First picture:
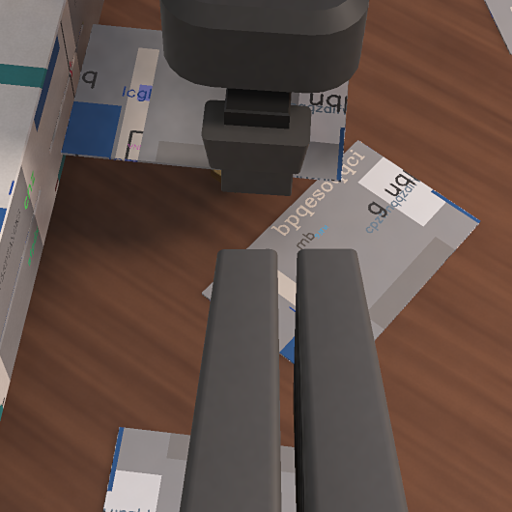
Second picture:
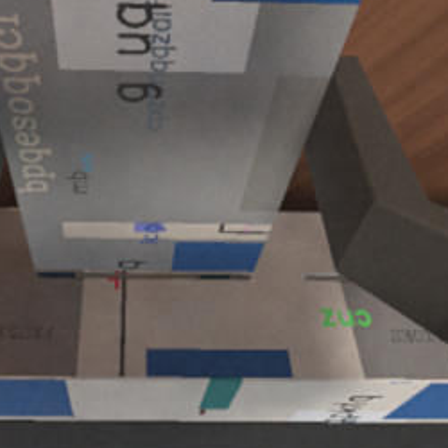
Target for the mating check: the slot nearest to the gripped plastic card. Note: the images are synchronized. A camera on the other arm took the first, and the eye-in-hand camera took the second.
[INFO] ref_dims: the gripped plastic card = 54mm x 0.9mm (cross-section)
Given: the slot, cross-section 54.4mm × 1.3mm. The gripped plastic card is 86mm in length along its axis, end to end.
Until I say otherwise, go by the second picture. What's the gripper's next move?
It's lined up and straight, so push it straight in.

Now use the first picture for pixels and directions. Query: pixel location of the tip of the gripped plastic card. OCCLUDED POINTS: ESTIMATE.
(77, 86)

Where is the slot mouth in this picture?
(67, 85)

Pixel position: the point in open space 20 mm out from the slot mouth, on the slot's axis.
(129, 91)

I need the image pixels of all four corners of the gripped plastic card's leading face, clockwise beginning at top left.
(91, 27), (92, 29), (62, 150), (61, 149)

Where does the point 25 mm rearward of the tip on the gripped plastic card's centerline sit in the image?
(155, 94)

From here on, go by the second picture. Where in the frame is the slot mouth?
(143, 275)

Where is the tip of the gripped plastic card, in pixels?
(144, 269)

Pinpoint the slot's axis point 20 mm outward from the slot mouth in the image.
(146, 236)

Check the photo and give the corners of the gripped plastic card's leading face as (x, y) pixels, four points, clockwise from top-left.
(41, 266), (247, 268), (247, 272), (40, 269)

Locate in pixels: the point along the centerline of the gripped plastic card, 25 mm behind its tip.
(148, 217)

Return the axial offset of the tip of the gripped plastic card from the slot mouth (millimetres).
3.4 mm

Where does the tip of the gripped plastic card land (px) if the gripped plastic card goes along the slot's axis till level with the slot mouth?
(144, 275)

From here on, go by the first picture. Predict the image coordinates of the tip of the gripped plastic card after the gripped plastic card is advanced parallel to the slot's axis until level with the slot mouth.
(67, 85)
